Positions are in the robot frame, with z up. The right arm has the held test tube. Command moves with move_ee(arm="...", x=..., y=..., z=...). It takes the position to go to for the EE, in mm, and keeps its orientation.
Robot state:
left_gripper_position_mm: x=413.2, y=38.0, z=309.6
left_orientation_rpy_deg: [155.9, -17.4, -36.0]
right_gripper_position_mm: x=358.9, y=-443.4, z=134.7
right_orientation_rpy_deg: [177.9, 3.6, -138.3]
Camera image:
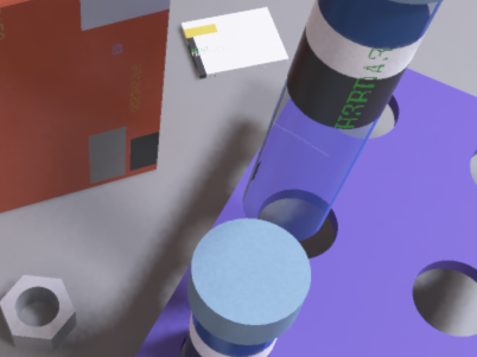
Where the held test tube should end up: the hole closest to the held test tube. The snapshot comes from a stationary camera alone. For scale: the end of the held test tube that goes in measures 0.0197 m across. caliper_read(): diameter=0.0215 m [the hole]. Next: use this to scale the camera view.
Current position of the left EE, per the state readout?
x=413.2, y=38.0, z=309.6
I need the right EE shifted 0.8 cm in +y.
move_ee(arm="right", x=358.9, y=-435.4, z=134.7)
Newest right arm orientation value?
[177.9, 3.6, -138.3]
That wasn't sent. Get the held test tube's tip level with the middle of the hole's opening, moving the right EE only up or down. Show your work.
Now at x=358.9, y=-443.4, z=134.7
Move by x=0.0, y=0.0, z=-24.0
x: 358.9 + 0.0 = 358.9
y: -443.4 + 0.0 = -443.4
z: 134.7 - 24.0 = 110.7
So: move_ee(arm="right", x=358.9, y=-443.4, z=110.7)
